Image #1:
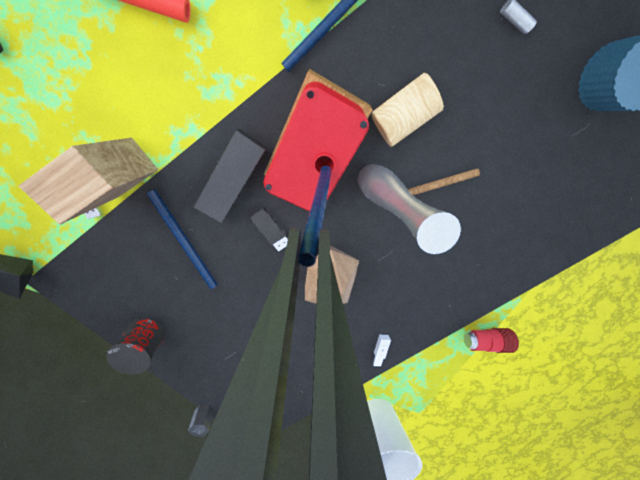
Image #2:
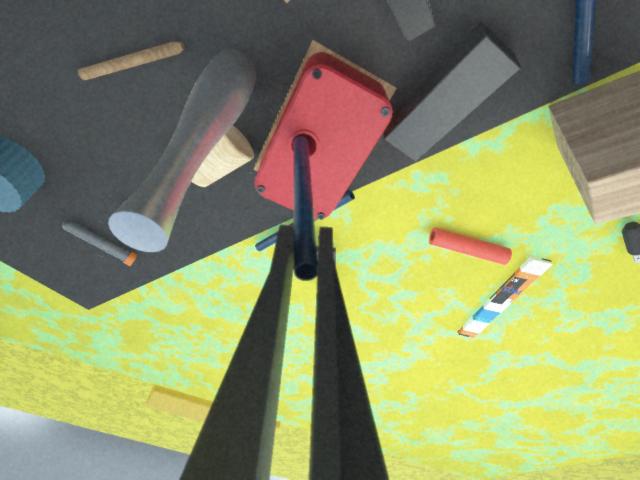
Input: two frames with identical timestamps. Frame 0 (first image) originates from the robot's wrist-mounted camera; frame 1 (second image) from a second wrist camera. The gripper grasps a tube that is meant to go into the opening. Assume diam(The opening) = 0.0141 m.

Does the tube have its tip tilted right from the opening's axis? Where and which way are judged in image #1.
Yes

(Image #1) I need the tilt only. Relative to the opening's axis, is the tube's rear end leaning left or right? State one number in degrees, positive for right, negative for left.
-4

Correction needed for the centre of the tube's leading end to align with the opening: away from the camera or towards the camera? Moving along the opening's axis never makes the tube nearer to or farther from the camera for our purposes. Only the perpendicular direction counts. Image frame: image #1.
Towards

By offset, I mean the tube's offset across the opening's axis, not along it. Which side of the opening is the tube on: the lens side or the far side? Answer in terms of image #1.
the far side

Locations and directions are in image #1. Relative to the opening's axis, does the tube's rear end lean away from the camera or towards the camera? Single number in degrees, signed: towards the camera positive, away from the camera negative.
0
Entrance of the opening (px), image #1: (324, 165)
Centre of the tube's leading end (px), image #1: (326, 171)
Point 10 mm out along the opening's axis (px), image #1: (324, 170)
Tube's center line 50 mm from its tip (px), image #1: (319, 202)
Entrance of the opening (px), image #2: (303, 145)
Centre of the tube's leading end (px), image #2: (300, 143)
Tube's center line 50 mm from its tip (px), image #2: (302, 189)
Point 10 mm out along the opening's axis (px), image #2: (302, 153)
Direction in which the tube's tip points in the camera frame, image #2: [-0.06, -0.59, 0.80]
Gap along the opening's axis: 0.39 cm
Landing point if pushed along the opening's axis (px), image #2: (301, 140)
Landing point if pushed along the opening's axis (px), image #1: (326, 169)
